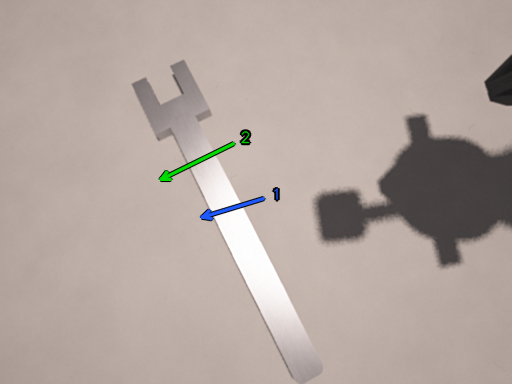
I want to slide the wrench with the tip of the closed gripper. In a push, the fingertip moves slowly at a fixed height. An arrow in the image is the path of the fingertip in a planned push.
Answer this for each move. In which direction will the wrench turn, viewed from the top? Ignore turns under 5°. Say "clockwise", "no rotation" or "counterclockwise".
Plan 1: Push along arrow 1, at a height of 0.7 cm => clockwise
